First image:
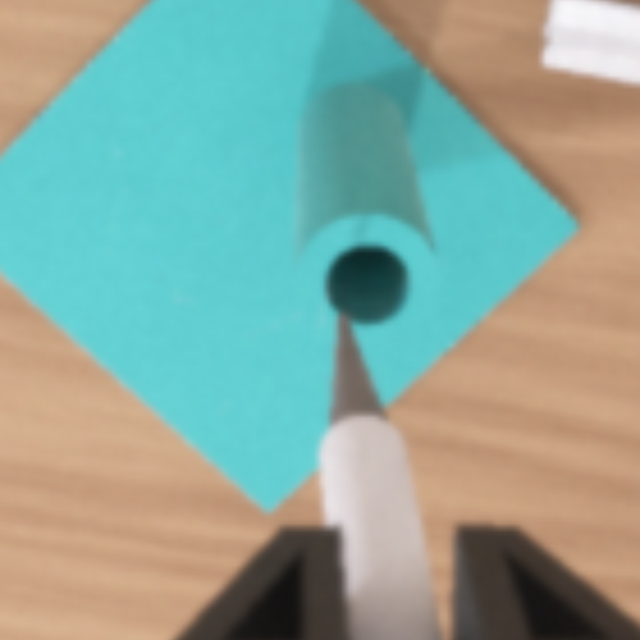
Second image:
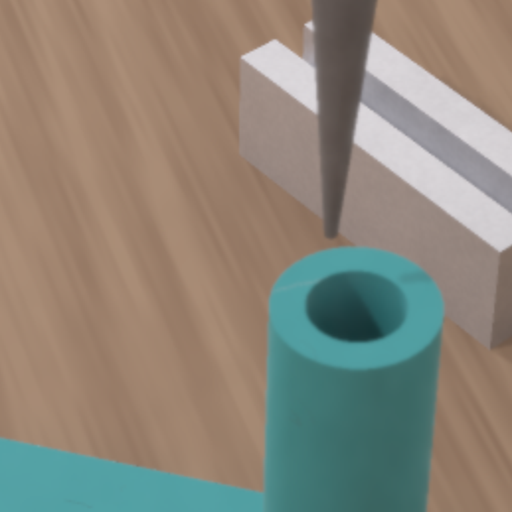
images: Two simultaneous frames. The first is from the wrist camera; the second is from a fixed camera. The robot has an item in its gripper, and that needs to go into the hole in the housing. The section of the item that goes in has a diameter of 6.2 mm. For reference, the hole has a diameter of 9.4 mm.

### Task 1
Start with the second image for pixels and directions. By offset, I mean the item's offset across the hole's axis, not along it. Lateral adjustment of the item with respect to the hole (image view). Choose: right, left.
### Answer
Right
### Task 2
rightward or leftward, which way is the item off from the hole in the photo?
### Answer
leftward
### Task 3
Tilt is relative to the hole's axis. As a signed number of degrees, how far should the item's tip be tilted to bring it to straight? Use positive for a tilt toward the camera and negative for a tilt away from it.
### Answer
+2°
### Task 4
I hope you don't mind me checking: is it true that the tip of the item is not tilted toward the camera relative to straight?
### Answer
Yes
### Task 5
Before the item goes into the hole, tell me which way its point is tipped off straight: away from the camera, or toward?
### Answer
Away
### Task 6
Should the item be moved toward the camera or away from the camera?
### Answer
toward the camera
